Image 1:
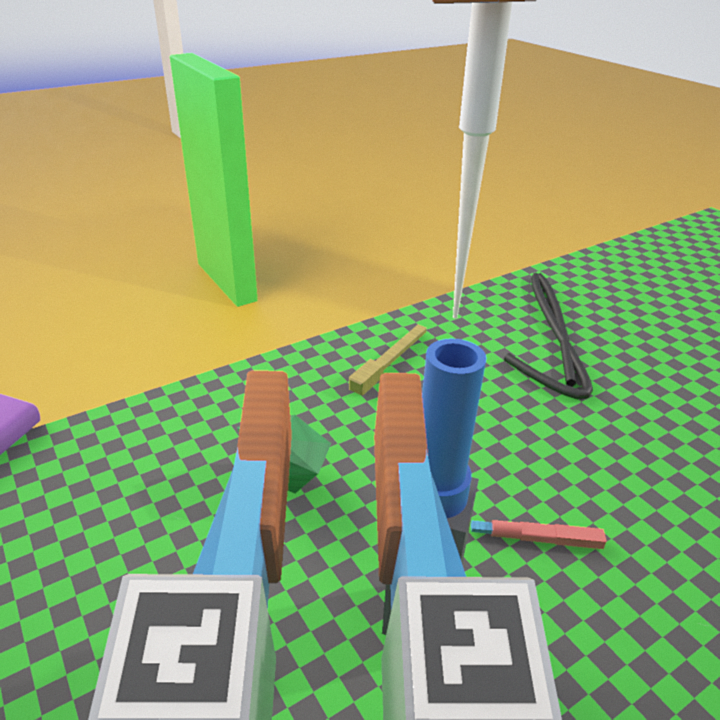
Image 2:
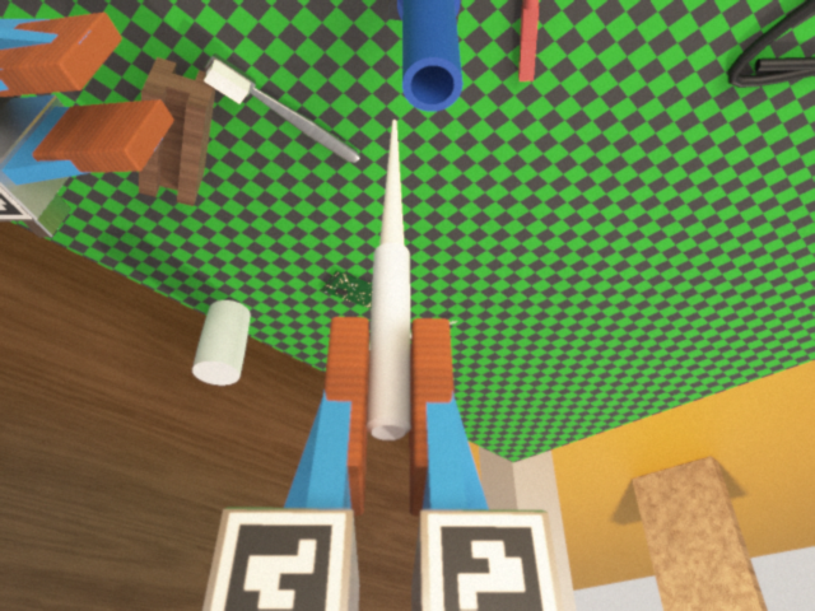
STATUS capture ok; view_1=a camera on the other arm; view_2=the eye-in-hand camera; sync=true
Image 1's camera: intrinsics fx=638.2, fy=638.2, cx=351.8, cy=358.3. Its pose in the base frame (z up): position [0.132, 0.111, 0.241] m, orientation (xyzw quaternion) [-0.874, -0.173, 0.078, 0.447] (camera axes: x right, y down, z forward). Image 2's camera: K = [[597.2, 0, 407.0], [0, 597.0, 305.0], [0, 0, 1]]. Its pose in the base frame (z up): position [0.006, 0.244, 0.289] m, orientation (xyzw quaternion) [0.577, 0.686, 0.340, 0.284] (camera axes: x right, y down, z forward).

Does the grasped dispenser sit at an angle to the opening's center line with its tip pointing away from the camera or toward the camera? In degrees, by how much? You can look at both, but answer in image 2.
1° away

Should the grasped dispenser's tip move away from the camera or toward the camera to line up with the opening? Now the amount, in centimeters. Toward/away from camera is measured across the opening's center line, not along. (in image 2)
0.20 cm away

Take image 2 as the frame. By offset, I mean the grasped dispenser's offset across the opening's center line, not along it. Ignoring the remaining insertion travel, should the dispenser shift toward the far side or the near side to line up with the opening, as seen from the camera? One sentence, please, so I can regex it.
It should shift toward the far side.
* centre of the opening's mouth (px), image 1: (456, 355)
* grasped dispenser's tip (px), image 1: (455, 317)
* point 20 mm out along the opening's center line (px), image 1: (464, 298)
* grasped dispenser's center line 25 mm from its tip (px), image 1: (465, 231)
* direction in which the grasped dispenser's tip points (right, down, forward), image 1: [-0.01, 0.81, 0.59]
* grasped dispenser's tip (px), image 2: (394, 121)
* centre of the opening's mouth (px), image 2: (432, 85)
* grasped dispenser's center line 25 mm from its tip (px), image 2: (393, 181)
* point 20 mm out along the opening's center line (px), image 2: (434, 126)
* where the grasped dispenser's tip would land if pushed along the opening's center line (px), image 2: (395, 80)
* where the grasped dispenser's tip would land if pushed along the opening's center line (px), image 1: (447, 376)

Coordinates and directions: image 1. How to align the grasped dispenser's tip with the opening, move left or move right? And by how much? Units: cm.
0.18 cm right

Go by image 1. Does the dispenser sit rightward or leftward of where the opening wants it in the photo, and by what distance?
Leftward, 1.8 mm
